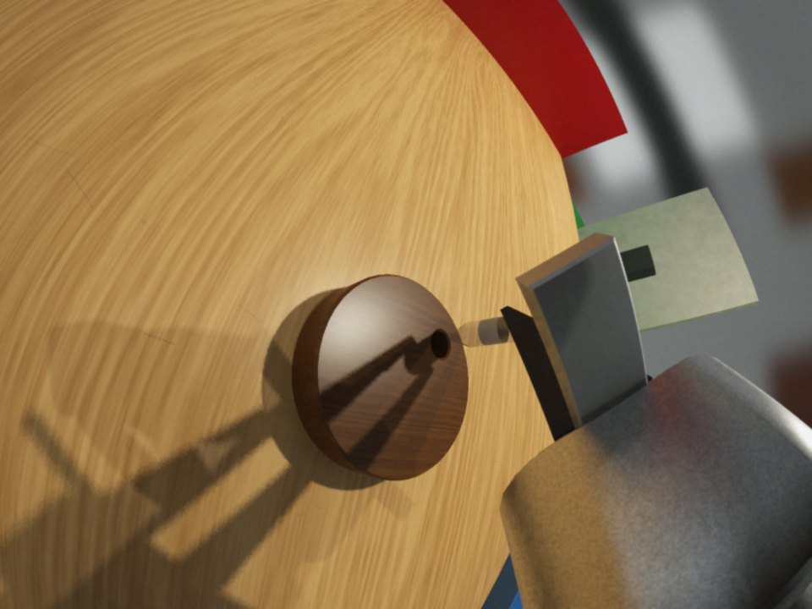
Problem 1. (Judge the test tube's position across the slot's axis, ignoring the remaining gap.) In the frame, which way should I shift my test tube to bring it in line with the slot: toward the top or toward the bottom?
bottom
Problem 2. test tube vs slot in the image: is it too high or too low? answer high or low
high
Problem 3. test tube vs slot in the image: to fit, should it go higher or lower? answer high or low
low
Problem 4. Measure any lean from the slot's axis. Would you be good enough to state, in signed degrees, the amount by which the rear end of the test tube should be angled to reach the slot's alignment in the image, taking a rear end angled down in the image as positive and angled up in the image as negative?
-2°
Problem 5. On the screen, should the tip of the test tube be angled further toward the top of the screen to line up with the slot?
No
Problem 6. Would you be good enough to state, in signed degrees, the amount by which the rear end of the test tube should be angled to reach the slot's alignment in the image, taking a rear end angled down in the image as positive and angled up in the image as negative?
-2°
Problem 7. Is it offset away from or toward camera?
Away
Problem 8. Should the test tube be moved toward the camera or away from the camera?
toward the camera
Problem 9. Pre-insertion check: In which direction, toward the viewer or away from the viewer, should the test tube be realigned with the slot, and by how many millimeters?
Toward the viewer, 6.5 mm
